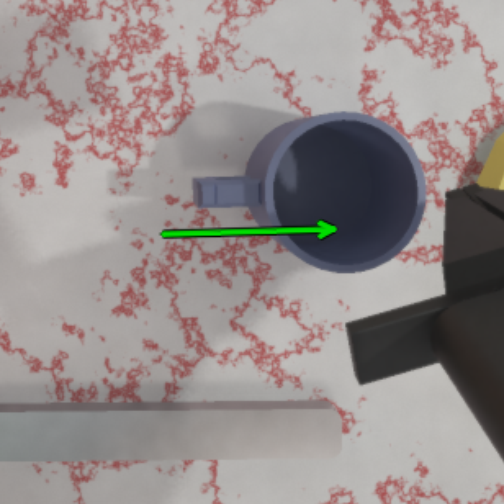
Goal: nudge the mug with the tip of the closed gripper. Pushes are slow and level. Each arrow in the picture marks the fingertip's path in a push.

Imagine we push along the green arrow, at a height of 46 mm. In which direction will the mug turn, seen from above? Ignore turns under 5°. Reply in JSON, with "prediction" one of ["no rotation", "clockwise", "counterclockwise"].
{"prediction": "counterclockwise"}

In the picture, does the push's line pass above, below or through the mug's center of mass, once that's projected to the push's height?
Below it

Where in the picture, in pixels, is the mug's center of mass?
(310, 187)

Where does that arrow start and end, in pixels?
From (163, 234) to (333, 229)
